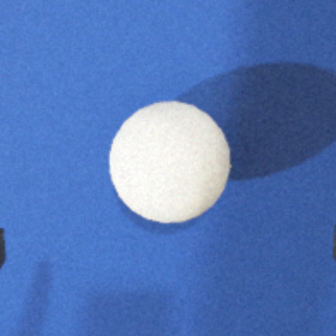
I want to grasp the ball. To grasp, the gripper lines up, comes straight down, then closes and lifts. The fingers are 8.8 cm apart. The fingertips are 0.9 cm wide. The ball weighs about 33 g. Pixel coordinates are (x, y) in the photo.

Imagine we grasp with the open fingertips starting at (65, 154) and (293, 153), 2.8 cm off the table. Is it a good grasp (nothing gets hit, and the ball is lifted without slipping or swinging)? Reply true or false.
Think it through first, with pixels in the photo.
Way in: clear.
The fingers overlap it by 1.9 cm from their tips.
Width at the pads: 4.5 cm
Once gripped, the pads press on it about 10° from head-on.
Weight: about 33 g
Center of mass: (170, 161), 0.5 cm horizontally from the middle of where it's gripped
The pads can hold that.
Answer: true
